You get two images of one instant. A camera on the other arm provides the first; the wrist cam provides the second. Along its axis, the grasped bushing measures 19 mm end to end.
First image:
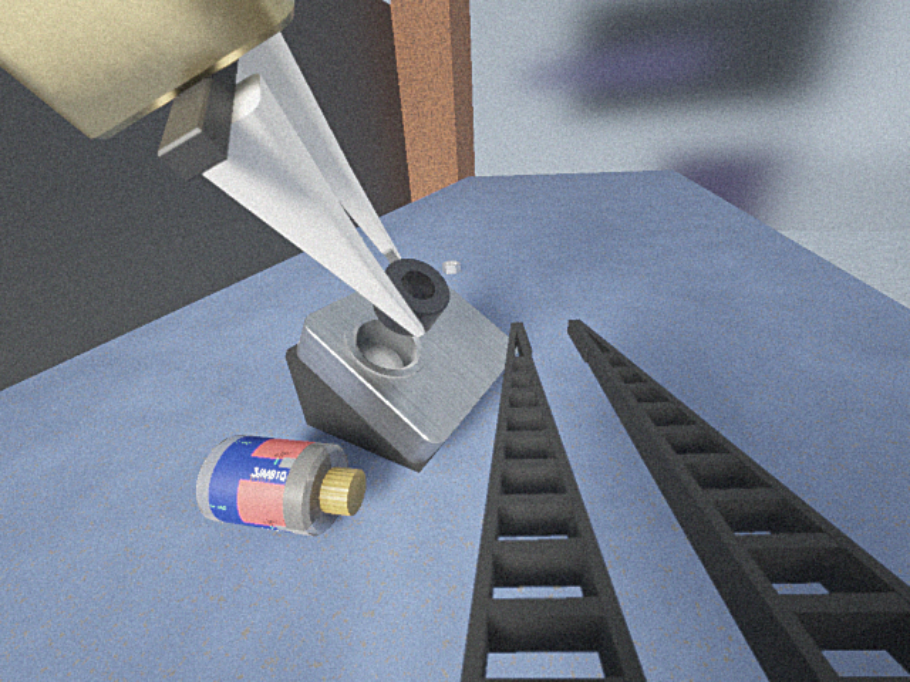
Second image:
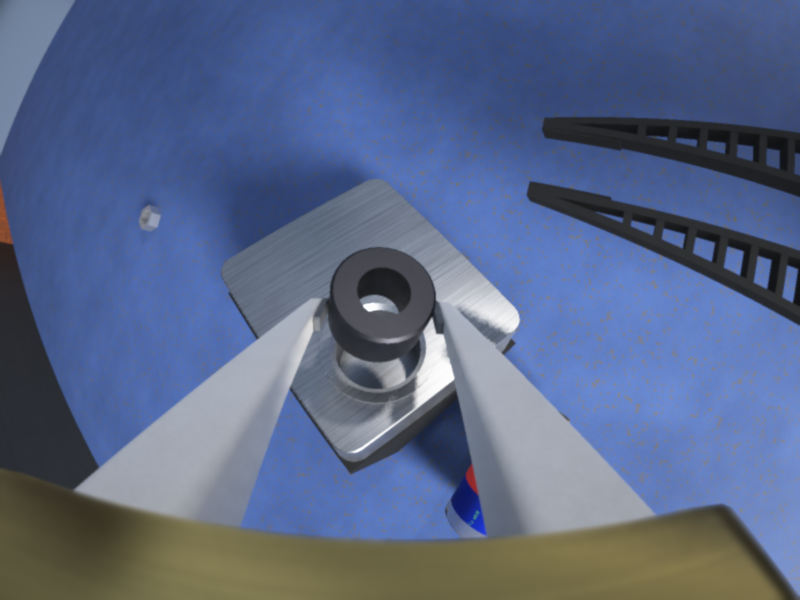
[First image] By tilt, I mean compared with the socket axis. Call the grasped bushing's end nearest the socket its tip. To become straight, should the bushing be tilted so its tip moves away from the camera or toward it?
It should be tilted so its tip moves toward the camera.
